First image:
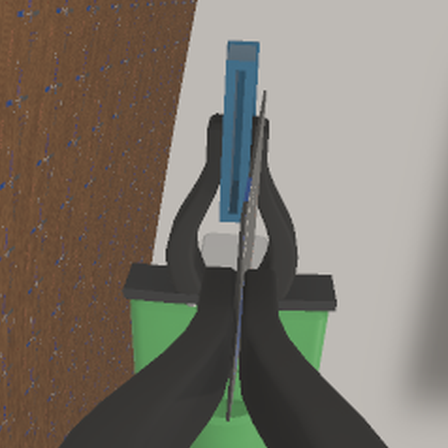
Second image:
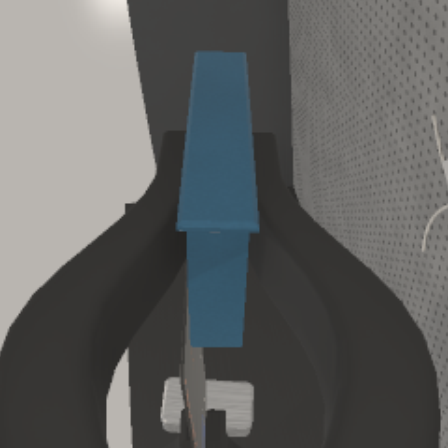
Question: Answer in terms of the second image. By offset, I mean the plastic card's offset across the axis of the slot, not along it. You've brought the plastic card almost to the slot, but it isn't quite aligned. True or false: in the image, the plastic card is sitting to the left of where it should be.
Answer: True
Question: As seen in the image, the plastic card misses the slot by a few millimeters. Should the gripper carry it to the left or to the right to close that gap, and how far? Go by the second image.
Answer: To the right, 8.4 mm
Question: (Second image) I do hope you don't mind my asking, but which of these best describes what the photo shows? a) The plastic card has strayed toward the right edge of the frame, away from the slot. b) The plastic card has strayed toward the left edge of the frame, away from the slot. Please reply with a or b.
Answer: b
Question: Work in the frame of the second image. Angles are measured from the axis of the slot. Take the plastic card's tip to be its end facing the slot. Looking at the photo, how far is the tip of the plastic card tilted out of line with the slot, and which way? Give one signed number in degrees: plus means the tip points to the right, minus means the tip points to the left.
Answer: -3°
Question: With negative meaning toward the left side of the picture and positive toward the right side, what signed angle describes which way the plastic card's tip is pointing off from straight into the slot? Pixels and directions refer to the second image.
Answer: -3°
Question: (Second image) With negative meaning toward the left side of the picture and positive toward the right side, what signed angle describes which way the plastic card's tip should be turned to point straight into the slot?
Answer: +3°
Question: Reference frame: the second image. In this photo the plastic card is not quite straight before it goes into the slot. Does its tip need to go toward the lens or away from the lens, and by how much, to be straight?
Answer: Toward the lens, 2°
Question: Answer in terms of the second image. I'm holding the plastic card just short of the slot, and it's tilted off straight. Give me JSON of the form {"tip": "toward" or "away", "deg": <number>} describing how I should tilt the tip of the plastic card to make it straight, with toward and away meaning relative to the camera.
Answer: {"tip": "toward", "deg": 2}
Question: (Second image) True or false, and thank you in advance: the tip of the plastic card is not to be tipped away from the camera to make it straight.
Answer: True
